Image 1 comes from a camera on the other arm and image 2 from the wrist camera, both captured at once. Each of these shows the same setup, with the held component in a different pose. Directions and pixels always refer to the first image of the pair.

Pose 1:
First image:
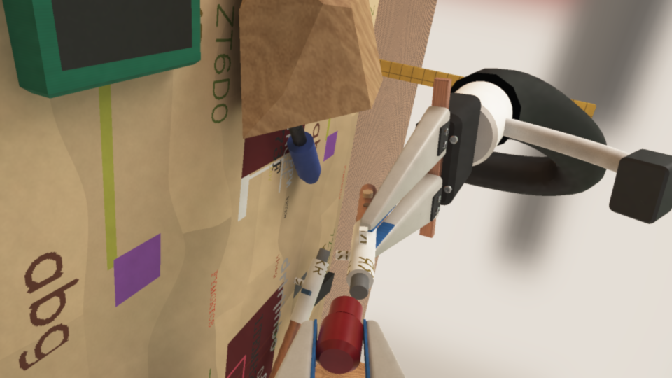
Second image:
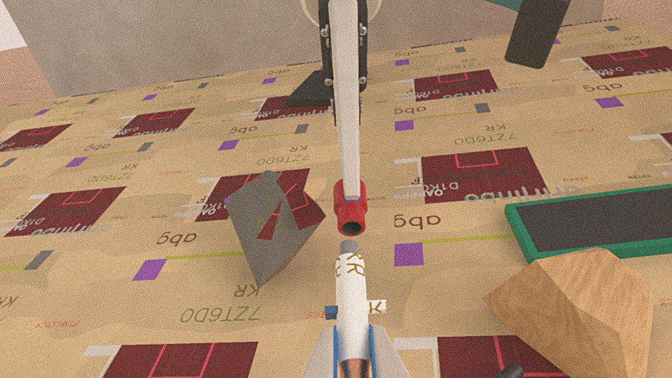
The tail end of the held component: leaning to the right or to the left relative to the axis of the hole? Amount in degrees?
Left, 2°

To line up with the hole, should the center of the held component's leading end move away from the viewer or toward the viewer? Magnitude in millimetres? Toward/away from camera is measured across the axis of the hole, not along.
Toward, 1 mm

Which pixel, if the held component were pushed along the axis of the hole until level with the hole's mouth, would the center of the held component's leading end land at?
(355, 312)

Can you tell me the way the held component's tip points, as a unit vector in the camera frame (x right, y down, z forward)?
[-0.10, 0.45, -0.89]

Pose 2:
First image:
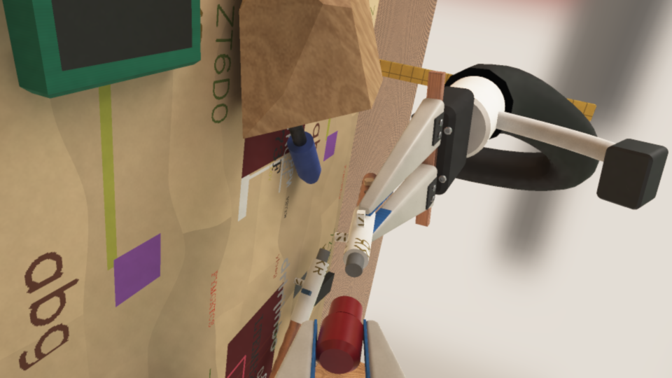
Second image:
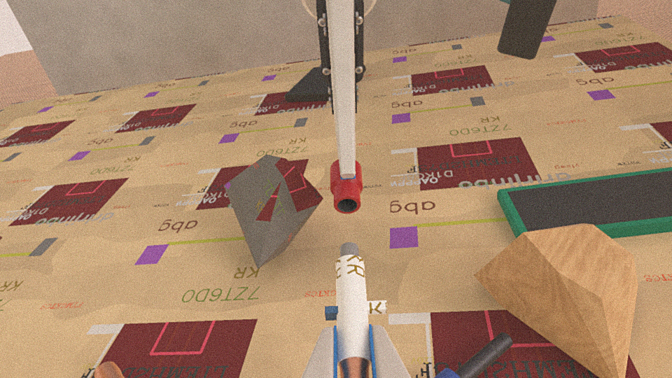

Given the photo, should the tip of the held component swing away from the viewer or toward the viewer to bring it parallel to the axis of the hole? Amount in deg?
0°

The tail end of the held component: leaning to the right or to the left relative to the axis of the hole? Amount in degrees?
0°

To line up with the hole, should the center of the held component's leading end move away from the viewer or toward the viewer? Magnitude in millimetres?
0 mm

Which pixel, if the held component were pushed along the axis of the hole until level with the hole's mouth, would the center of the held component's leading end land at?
(346, 308)

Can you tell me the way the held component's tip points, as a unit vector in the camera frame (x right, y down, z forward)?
[-0.14, 0.45, -0.88]

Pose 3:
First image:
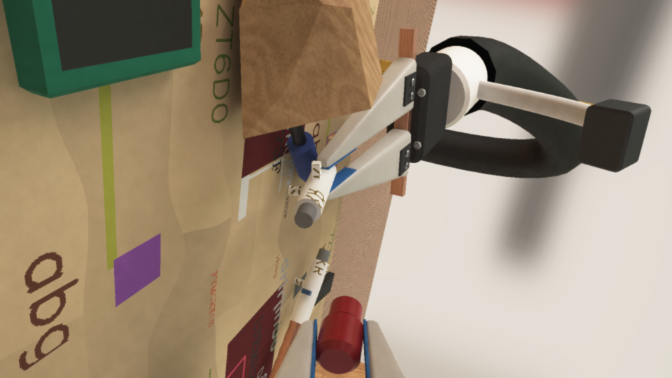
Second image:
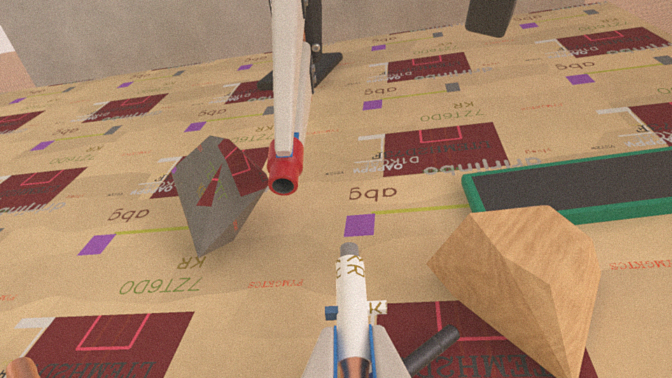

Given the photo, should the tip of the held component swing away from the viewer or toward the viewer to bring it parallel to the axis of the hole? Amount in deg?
0°

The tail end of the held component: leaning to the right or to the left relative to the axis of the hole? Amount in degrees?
0°

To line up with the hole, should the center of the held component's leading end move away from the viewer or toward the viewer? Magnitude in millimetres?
Away, 20 mm

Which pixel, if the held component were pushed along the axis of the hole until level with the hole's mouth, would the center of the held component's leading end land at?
(292, 246)

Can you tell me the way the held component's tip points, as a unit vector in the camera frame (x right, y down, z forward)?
[-0.14, 0.45, -0.88]
